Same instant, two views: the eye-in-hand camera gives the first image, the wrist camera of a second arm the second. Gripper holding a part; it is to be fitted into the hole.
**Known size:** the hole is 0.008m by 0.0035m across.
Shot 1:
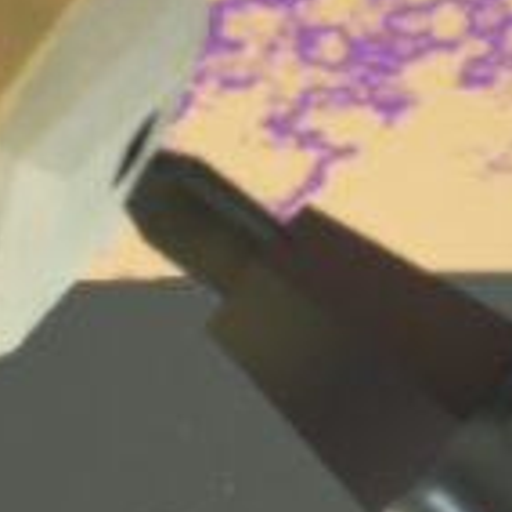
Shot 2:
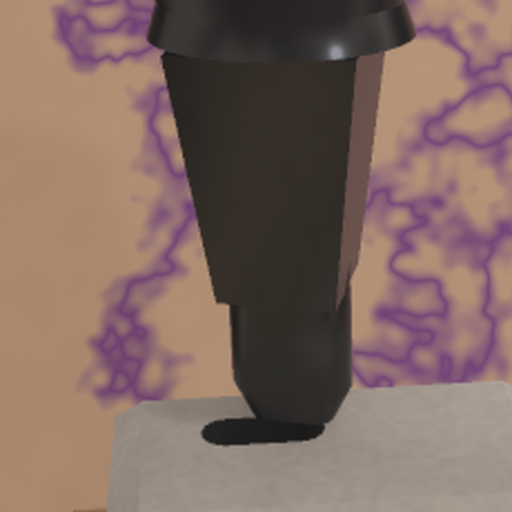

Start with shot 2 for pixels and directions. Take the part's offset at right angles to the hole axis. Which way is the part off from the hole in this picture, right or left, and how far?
Right, 2.0 mm
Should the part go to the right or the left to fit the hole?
It should go to the left.
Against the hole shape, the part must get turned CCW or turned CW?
CCW
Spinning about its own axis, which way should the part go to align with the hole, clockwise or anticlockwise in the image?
It should go anticlockwise.
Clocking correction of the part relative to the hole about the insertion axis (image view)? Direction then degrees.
CCW 17 deg
